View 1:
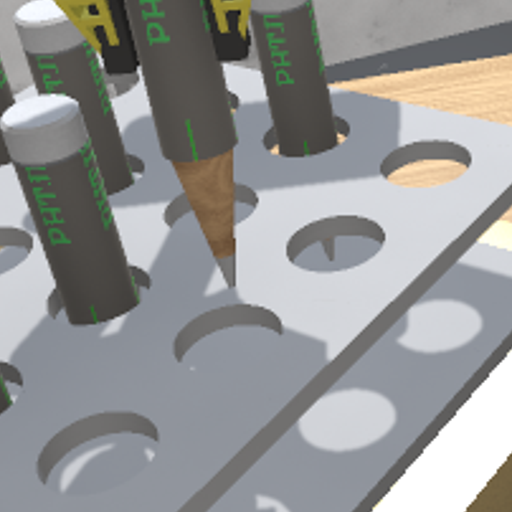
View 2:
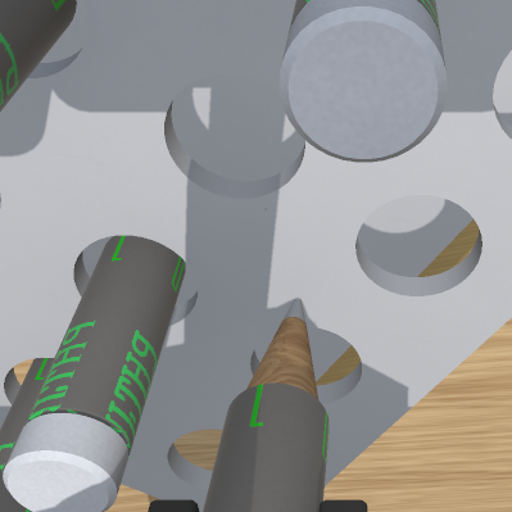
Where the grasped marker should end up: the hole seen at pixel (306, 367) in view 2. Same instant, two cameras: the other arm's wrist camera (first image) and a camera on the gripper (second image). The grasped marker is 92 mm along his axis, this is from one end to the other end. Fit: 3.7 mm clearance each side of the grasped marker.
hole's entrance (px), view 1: (228, 337)
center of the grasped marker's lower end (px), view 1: (232, 286)
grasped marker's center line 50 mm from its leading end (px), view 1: (186, 87)
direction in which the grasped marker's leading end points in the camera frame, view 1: [0.09, 0.88, 0.47]
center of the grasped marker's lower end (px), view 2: (297, 301)
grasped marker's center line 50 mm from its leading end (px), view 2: (267, 487)
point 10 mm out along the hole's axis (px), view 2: (303, 402)
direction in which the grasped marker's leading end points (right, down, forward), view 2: [0.00, -0.53, 0.85]
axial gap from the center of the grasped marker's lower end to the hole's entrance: 0.3 mm
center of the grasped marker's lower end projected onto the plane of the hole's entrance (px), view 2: (297, 300)
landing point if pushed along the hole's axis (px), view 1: (232, 287)
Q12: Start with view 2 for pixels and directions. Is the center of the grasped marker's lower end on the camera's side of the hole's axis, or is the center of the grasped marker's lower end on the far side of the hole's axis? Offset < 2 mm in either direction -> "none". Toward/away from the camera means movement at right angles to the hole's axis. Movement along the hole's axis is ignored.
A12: camera's side
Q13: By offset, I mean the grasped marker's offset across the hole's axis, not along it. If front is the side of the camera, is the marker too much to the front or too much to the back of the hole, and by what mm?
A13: Too much to the front, 19.0 mm.
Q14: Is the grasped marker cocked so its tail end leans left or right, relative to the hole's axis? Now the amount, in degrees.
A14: left, 1°
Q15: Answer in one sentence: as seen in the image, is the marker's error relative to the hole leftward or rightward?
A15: Its error is leftward.
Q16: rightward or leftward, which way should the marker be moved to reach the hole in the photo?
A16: rightward
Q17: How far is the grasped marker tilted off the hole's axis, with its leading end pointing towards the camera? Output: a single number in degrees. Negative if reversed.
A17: -7
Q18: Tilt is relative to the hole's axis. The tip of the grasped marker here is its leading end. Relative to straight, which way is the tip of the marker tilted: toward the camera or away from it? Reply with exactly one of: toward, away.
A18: away
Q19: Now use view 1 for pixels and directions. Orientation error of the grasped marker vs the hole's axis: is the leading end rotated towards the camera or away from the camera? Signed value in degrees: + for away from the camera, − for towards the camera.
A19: -7
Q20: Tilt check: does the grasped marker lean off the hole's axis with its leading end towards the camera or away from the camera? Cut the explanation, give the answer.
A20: towards
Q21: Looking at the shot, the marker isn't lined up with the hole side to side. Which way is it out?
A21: Right
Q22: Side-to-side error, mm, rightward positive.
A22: 3.8 mm
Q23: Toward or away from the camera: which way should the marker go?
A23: Toward the camera
